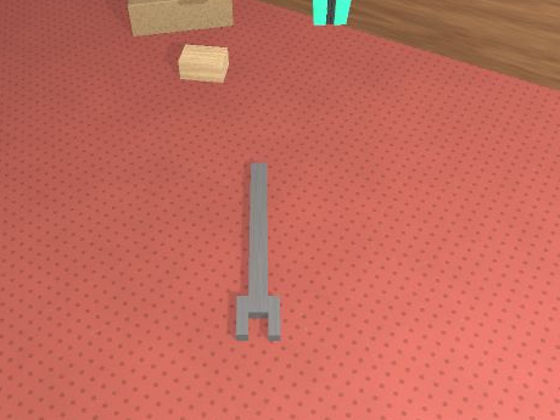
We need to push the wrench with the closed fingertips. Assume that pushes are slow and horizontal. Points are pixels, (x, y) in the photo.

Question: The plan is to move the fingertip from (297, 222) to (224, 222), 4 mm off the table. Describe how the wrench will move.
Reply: It slides, and turns counterclockwise by about 30° (seen from above).
